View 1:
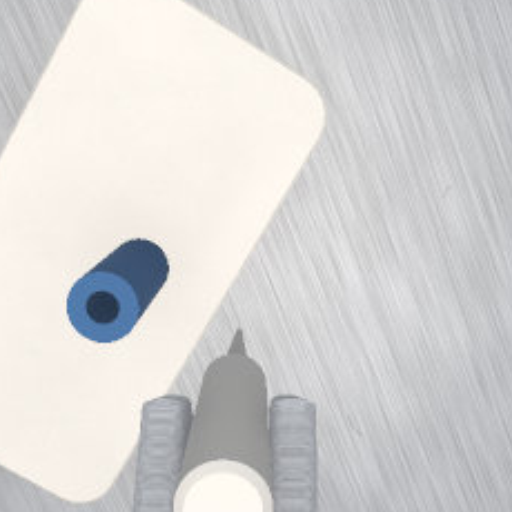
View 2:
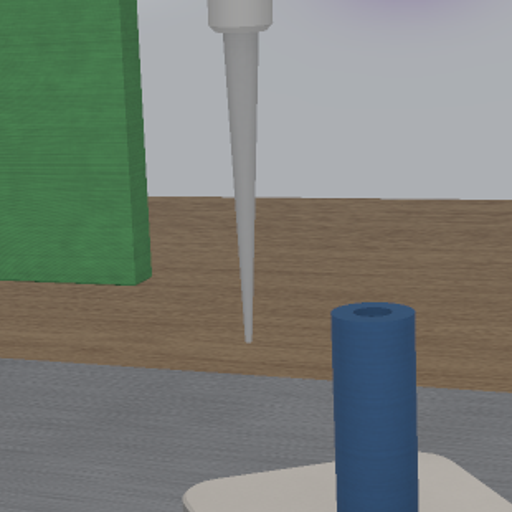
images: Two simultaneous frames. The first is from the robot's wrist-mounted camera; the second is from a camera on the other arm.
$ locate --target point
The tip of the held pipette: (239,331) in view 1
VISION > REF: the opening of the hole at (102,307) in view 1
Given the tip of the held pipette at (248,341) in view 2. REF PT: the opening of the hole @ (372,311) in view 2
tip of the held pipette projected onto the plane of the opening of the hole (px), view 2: (248,342)
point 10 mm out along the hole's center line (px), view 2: (371,255)

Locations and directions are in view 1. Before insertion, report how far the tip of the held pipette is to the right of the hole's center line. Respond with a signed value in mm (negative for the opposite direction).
27.3

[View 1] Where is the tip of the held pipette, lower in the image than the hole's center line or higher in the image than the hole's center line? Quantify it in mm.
lower, 4.9 mm

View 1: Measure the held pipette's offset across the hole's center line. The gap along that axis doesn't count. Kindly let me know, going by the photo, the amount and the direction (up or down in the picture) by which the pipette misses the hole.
Down, 4.9 mm

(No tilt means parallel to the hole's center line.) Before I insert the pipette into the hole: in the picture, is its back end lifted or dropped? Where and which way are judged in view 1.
Lifted

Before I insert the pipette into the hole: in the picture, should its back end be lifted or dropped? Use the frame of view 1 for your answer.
Dropped
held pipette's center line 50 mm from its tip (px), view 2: (240,29)
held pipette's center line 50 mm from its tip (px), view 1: (234,384)
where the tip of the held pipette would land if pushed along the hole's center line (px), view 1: (239,331)

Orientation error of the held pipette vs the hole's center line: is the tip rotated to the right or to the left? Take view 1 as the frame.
left

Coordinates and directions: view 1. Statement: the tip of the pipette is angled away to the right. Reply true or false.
false
